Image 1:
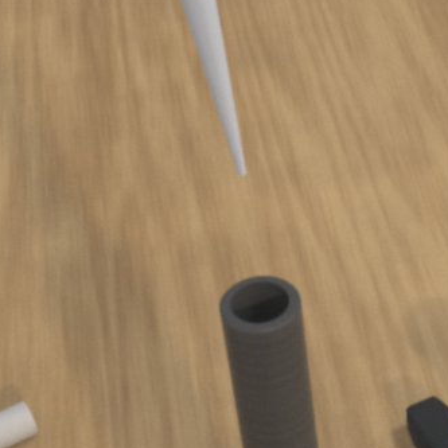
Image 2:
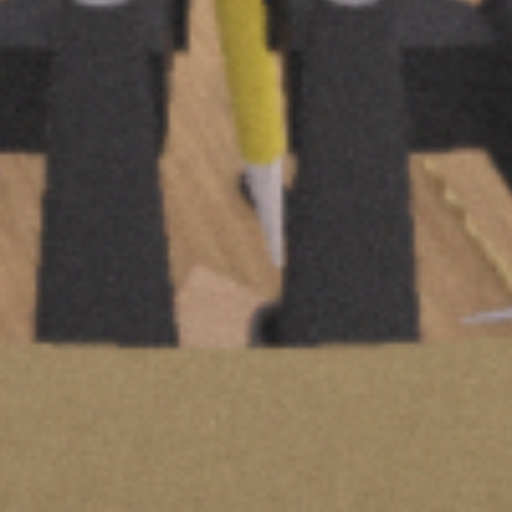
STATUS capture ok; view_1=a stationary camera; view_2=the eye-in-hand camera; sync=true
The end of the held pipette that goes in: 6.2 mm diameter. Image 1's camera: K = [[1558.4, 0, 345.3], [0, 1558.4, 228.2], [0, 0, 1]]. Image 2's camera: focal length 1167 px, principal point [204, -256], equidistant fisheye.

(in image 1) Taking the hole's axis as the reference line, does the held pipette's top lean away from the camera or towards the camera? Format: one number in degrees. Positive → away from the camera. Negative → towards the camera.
+2
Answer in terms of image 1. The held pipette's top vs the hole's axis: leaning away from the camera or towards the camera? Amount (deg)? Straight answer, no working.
Away, 2°
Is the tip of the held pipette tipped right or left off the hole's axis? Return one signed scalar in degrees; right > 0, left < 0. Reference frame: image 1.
+5
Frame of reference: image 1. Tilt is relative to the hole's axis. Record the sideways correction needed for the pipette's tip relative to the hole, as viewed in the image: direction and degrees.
Left, 5°
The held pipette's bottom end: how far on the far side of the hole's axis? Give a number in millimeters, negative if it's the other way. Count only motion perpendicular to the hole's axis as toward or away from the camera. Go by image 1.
+5
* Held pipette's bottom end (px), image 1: [242, 173]
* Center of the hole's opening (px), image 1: [259, 302]
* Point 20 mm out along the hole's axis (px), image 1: [246, 209]
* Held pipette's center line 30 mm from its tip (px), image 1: [201, 10]
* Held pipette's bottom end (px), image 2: [277, 264]
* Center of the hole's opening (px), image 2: [282, 328]
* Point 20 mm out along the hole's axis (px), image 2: [286, 292]
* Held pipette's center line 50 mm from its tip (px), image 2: [258, 132]
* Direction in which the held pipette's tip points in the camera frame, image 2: [0.11, 0.74, 0.66]
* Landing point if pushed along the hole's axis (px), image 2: [273, 309]
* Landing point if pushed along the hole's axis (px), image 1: [257, 283]
